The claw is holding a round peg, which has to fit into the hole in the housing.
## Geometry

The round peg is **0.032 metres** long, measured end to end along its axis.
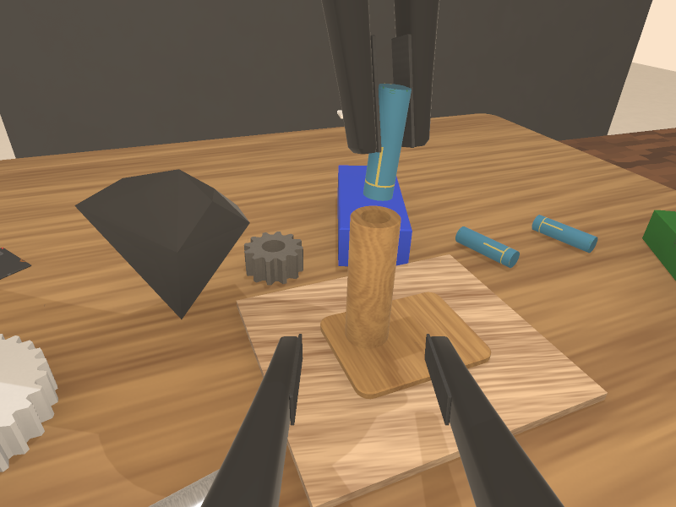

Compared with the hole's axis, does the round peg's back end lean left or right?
right

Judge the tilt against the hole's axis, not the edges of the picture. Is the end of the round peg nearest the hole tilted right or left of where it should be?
left

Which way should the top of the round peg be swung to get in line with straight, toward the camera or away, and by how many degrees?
Toward the camera, 4°

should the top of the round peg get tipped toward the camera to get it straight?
yes

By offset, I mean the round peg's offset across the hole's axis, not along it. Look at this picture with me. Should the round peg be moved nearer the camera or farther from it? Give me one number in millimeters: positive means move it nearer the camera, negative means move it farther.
-2.8 mm

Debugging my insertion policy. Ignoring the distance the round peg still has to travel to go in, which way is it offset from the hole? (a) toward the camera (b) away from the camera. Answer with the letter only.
a
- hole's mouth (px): [375, 216]
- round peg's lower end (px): [377, 195]
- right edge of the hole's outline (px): [390, 217]
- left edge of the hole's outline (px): [360, 215]
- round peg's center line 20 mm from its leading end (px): [388, 129]
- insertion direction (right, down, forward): [-0.03, 0.85, 0.53]
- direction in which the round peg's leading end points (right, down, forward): [-0.11, 0.87, 0.47]

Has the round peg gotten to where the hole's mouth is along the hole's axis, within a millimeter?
no
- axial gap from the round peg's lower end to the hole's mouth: 8.7 mm
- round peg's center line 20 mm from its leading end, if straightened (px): [382, 129]
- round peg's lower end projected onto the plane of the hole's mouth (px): [375, 220]
